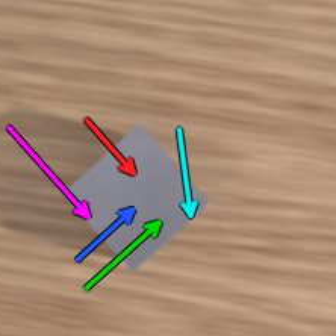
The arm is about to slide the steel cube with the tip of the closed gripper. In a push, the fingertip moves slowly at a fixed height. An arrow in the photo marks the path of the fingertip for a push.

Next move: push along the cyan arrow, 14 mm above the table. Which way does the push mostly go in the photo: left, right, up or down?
down

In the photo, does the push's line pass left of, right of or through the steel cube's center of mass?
Right of it

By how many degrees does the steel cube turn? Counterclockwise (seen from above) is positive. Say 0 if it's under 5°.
-27
